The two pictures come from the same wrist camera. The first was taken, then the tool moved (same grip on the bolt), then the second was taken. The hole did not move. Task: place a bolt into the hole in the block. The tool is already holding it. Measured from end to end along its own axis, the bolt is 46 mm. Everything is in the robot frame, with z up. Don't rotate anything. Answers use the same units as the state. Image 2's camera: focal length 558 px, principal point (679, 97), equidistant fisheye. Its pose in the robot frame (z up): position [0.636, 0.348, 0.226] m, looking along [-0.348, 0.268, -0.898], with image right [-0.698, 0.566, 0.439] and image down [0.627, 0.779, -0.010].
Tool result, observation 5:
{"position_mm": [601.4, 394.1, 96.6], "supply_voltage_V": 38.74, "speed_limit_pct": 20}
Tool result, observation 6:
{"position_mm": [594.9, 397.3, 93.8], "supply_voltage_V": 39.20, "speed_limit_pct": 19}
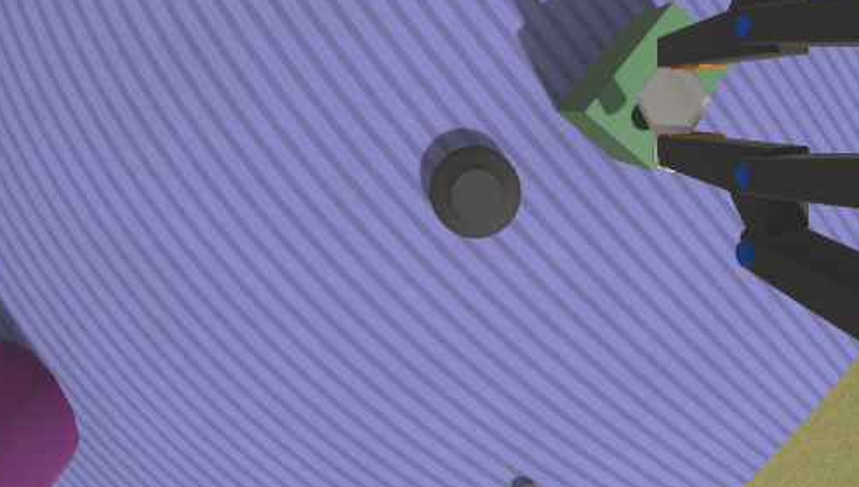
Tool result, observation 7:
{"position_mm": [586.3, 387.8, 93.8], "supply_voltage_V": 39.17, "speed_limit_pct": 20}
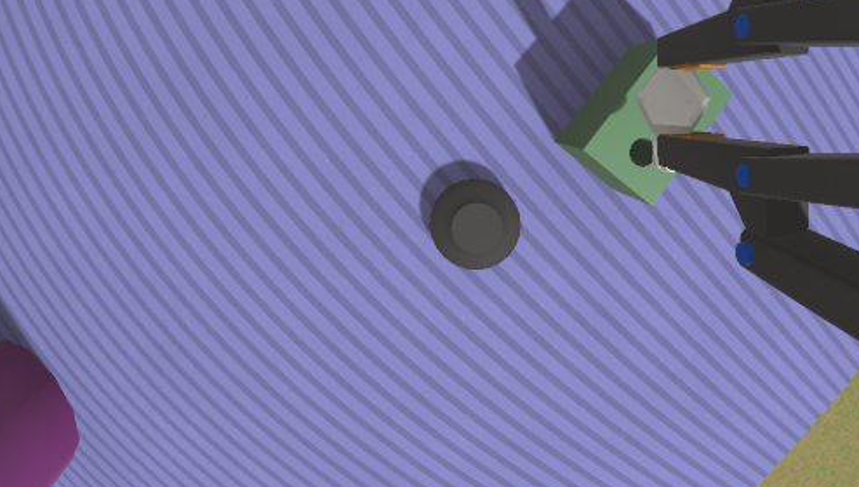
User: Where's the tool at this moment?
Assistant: [586.3, 387.8, 93.8]
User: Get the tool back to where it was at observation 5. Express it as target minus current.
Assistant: [15.1, 6.3, 2.8]
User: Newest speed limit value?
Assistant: 20%
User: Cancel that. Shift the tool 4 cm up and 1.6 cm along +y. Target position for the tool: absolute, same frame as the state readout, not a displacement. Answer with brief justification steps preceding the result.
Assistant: Now at [586.3, 387.8, 93.8]
Move by [0.0, 16.0, 40.0]
x: 586.3 + 0.0 = 586.3
y: 387.8 + 16.0 = 403.8
z: 93.8 + 40.0 = 133.8
Answer: [586.3, 403.8, 133.8]
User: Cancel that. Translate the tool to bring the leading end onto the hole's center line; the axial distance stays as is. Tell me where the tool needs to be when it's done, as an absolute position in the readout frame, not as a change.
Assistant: [585.5, 388.4, 93.8]
